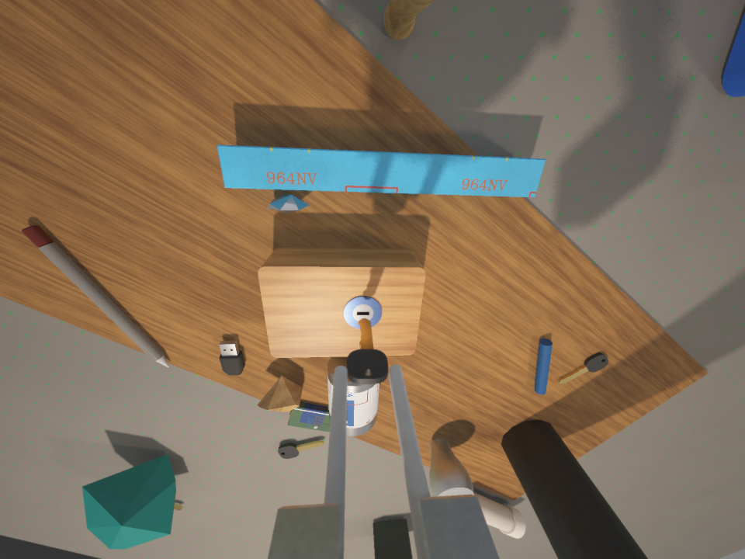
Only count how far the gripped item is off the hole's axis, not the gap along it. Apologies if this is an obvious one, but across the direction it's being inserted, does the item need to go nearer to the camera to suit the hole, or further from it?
further
